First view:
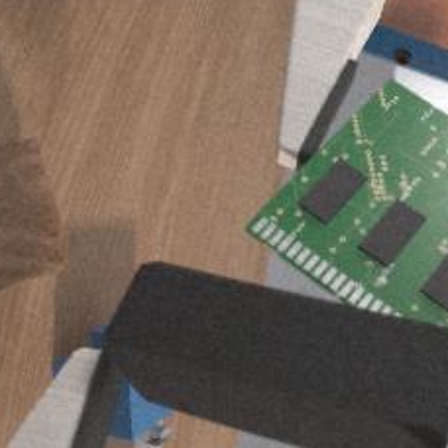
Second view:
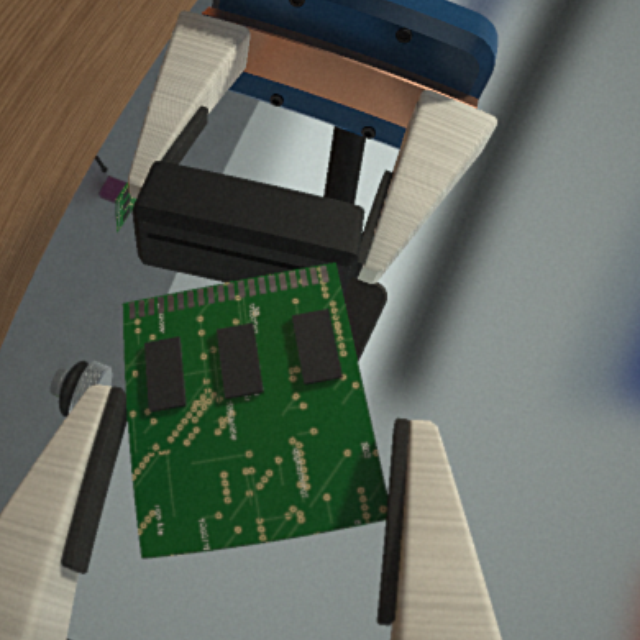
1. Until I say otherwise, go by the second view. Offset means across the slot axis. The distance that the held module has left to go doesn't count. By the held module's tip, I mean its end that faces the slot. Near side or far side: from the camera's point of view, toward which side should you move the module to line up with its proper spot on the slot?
Far side
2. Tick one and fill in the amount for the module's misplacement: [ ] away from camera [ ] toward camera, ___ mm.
Toward camera, 8.5 mm
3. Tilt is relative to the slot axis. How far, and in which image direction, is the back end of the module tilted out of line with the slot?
19° to the right
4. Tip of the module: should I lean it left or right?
Right.
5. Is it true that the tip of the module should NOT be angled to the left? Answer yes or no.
yes
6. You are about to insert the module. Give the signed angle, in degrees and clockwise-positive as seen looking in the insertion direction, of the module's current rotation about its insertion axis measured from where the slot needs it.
-14°
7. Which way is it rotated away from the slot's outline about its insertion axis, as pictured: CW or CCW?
CCW
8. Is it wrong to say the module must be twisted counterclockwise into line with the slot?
Yes
